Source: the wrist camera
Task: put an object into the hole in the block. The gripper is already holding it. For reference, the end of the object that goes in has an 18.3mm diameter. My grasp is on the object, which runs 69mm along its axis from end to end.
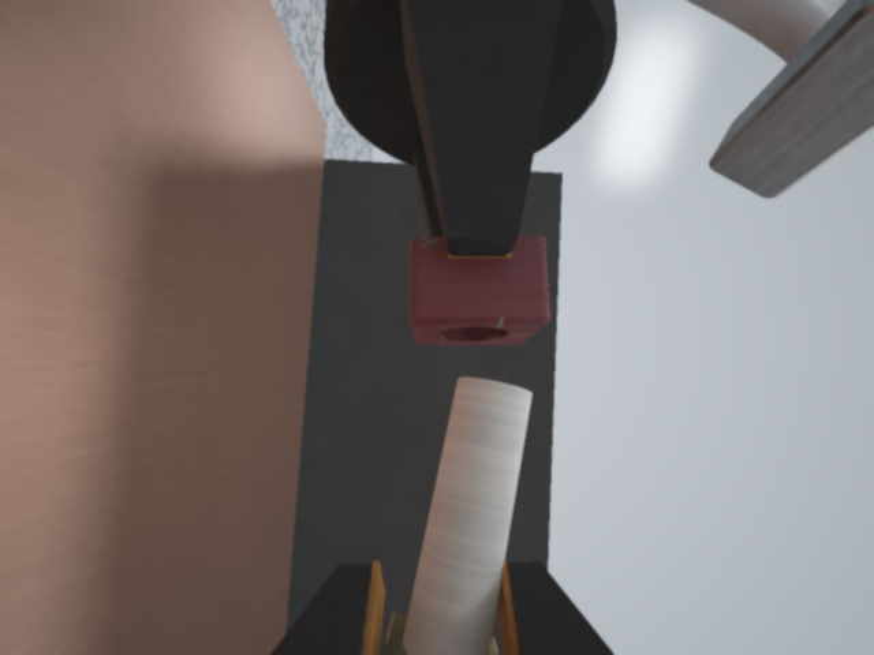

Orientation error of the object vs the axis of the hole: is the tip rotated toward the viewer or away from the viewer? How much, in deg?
away, 4°
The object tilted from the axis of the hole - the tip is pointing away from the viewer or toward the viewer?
away
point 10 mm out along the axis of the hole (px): [473, 373]
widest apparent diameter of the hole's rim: 73 px
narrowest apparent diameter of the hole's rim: 14 px
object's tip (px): [494, 386]
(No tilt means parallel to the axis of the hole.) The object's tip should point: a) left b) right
a
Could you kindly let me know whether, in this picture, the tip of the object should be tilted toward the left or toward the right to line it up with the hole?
The tip should be tilted toward the left.
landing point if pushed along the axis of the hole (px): [492, 333]
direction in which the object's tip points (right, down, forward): [0.22, -0.95, 0.24]
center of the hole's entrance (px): [472, 334]
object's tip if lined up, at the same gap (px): [473, 387]
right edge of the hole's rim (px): [509, 333]
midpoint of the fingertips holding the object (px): [439, 575]
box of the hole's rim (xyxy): [436, 326, 509, 341]
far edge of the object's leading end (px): [493, 391]
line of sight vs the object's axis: 82°
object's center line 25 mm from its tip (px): [474, 491]
